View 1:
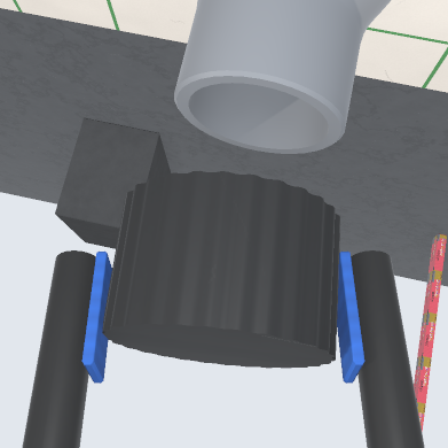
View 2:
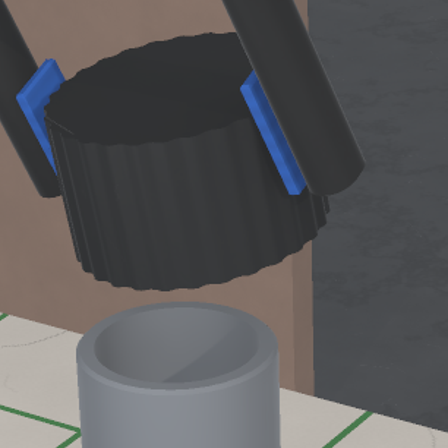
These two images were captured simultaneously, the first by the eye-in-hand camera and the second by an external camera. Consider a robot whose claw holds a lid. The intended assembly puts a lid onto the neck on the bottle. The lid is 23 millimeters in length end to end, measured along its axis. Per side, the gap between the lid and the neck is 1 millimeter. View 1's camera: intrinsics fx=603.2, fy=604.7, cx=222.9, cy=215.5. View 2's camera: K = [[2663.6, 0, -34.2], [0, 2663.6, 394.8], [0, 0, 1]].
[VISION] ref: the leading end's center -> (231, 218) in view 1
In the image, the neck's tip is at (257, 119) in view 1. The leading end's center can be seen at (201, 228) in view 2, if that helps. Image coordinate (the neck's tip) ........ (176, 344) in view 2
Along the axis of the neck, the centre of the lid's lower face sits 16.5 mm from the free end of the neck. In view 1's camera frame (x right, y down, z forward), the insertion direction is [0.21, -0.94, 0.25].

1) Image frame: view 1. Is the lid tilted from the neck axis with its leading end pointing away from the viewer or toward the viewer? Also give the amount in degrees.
Away, 6°

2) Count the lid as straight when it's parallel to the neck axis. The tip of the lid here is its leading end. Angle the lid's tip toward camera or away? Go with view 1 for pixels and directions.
toward
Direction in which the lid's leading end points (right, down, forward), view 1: [0.10, -0.93, 0.36]
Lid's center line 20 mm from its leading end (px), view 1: (219, 331)

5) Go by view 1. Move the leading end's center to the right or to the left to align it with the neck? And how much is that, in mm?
Right, 0.7 mm

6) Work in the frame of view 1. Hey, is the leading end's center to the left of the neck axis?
Yes

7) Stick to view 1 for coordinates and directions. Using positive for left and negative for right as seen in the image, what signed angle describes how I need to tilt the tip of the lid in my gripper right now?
-6°

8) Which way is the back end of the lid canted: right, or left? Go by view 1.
It's canted right.

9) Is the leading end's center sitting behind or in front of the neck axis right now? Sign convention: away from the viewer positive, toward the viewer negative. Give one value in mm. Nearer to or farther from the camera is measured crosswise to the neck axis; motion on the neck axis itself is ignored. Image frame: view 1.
6.4

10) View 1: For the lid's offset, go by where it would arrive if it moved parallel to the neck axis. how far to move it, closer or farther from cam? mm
closer, 6.4 mm
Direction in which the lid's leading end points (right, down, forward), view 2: [0.22, 0.86, 0.47]
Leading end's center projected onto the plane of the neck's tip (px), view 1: (250, 132)
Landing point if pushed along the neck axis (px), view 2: (205, 329)
